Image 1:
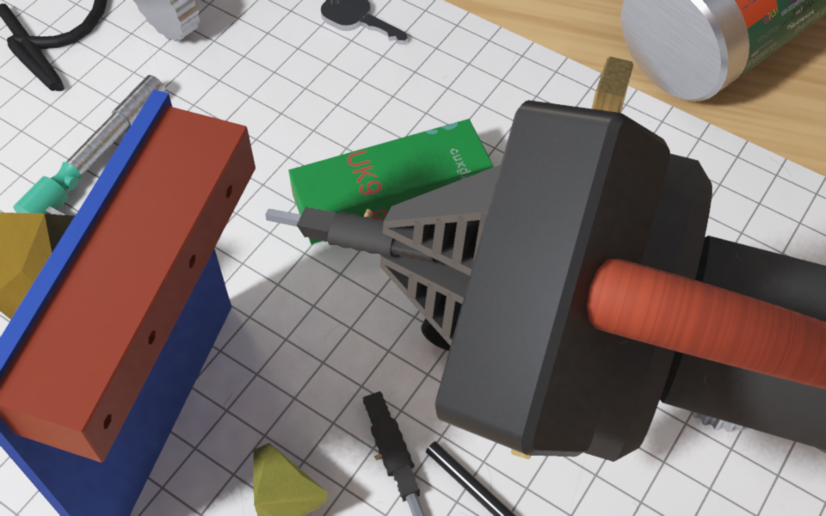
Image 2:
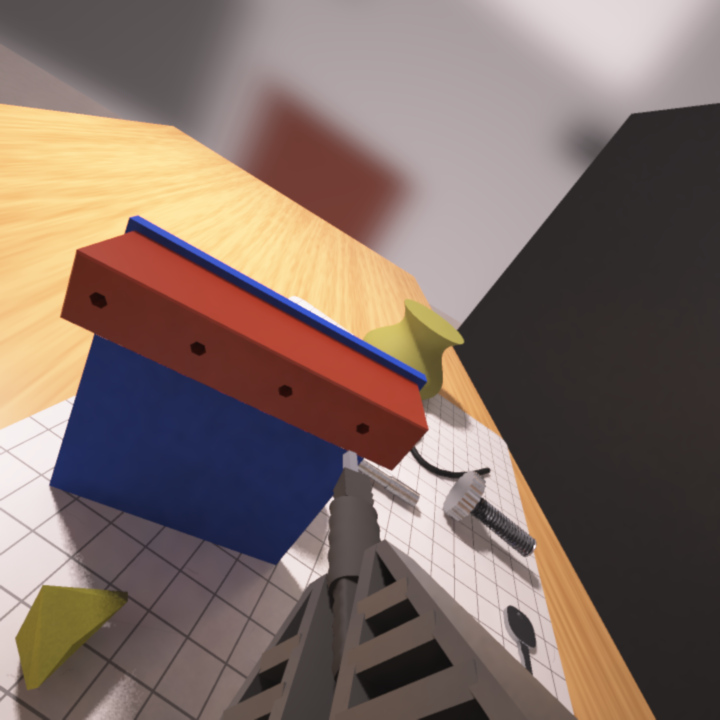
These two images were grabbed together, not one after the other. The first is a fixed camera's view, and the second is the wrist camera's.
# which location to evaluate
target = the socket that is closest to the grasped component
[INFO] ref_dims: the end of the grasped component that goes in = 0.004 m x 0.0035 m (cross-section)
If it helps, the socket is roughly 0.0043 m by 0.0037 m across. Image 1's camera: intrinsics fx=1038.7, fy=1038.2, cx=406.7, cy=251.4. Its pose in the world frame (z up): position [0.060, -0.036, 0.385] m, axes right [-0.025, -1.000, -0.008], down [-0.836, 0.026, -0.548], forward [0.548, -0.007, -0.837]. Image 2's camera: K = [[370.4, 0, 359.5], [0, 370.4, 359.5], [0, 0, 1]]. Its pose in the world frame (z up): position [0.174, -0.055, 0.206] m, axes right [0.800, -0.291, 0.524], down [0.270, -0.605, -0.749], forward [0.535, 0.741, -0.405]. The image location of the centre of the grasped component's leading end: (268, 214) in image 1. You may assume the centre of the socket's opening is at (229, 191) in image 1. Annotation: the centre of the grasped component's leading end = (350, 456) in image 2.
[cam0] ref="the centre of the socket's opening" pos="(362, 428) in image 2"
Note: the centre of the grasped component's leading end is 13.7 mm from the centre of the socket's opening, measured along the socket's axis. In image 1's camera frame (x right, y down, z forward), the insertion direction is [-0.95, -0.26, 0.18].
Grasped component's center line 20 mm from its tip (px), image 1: (330, 227)
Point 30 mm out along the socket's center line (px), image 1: (328, 218)
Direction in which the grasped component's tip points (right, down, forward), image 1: [-0.89, -0.18, 0.41]
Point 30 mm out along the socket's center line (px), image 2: (363, 516)
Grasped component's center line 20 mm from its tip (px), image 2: (353, 506)
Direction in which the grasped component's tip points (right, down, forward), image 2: [-0.06, -0.25, 0.97]
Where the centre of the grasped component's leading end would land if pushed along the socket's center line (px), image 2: (351, 423)
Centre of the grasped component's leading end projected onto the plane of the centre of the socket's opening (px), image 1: (223, 202)

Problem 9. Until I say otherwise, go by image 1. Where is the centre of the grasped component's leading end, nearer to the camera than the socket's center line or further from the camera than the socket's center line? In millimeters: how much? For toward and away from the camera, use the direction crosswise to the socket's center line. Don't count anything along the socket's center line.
2.1 mm nearer

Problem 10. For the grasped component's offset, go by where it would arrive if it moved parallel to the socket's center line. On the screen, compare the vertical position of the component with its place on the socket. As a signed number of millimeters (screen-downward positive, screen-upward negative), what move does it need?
-3.3 mm

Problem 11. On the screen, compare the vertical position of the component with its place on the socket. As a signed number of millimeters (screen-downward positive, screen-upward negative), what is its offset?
+3.3 mm

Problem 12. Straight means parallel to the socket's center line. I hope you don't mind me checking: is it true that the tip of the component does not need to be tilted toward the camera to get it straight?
No

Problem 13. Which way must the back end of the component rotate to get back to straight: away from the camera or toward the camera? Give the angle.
Away from the camera, 14.2°

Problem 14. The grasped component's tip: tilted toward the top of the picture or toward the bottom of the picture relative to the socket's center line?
Down

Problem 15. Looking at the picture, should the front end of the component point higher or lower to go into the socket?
higher

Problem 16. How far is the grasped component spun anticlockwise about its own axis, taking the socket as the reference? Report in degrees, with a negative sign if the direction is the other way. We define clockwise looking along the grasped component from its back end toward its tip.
+6.2
